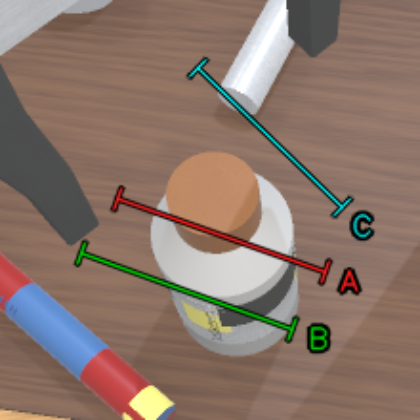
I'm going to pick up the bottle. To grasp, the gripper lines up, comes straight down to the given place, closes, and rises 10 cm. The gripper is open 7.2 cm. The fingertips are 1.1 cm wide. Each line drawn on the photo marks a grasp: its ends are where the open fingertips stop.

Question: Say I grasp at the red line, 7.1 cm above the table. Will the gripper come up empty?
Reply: No.
